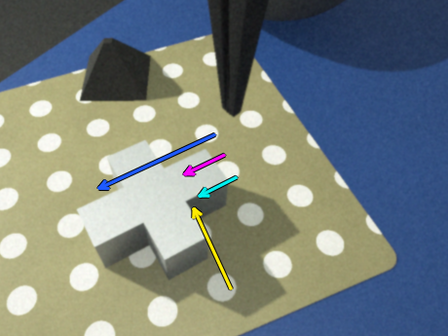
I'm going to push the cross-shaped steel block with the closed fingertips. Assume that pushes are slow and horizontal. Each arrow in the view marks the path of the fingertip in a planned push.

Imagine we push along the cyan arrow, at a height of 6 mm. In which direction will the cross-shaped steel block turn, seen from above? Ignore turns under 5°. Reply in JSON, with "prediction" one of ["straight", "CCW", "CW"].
{"prediction": "straight"}
